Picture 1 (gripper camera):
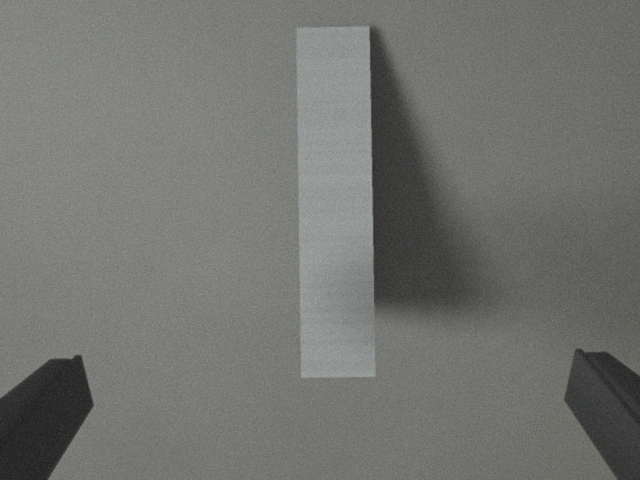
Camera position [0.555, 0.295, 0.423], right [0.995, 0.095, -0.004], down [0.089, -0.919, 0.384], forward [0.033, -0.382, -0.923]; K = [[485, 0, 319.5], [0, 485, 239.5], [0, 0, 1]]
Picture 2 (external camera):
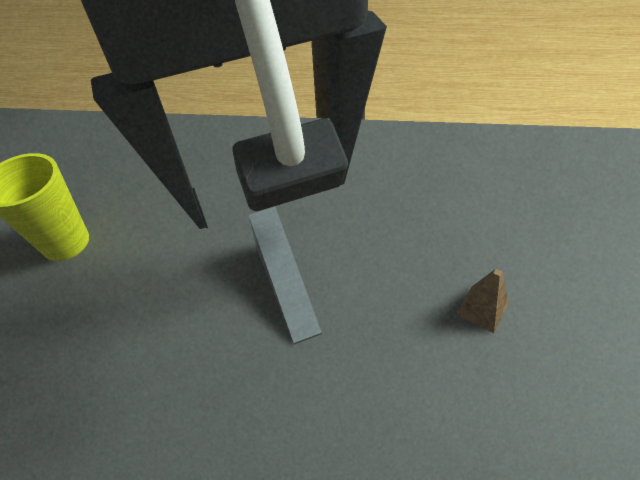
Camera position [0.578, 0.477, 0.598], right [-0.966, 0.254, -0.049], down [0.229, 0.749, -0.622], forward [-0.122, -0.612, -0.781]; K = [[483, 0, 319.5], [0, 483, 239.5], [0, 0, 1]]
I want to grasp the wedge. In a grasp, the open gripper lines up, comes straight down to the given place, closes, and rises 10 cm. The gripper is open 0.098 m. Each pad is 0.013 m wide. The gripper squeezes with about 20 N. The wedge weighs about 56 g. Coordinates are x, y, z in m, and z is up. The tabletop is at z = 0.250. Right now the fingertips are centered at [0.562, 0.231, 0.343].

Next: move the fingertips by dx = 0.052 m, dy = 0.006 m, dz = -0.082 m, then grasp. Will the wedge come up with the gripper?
No

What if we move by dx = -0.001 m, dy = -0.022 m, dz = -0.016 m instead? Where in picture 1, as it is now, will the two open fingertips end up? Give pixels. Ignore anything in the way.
[120, 408] and [510, 403]

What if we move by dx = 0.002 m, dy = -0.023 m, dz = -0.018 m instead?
[137, 406] and [517, 402]
